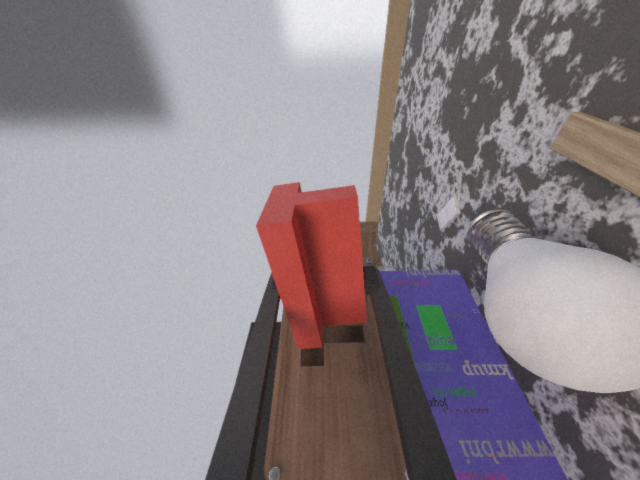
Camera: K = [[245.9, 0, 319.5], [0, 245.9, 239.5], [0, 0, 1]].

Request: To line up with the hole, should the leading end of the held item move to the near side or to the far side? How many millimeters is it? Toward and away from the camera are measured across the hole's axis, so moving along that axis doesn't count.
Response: 3.7 mm to the near side
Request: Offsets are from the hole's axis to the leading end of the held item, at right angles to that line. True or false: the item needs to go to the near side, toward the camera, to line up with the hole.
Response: True
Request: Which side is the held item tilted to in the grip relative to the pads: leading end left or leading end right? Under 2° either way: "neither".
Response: Right
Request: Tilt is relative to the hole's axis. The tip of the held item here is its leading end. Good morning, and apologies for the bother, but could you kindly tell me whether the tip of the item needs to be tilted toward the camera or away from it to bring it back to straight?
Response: Away
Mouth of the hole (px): (333, 332)
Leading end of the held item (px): (332, 316)
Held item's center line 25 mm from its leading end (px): (327, 288)
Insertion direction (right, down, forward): [0.02, 0.72, 0.70]
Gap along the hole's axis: 14.7 mm
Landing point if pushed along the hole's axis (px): (332, 327)
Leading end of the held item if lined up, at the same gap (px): (333, 322)
